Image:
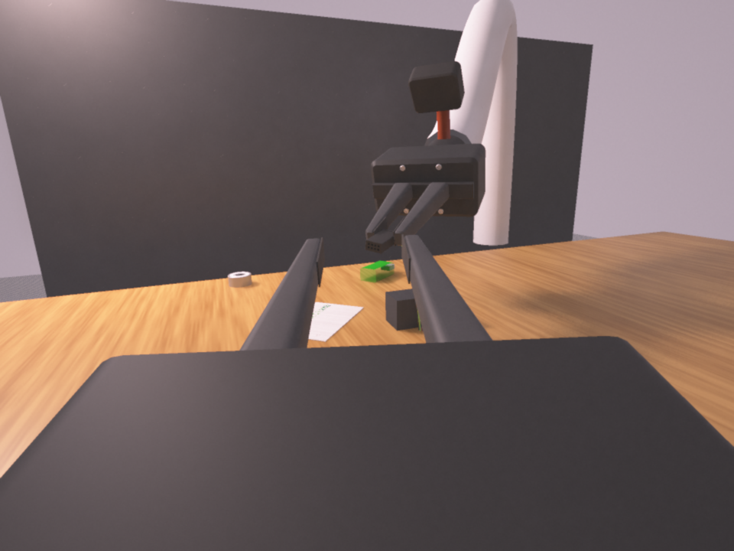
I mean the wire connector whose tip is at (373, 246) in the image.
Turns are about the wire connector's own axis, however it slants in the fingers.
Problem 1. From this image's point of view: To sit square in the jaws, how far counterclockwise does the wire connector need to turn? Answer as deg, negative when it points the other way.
10
